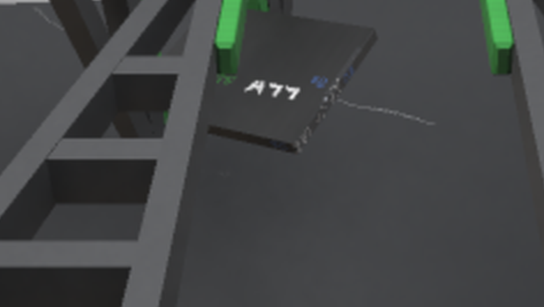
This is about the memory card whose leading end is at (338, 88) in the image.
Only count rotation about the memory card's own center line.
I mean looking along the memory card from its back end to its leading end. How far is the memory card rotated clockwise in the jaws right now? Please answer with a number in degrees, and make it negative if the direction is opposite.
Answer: 15
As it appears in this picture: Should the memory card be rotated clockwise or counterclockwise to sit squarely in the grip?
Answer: clockwise
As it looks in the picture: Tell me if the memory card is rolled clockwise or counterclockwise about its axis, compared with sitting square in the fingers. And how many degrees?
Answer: counterclockwise, 15°
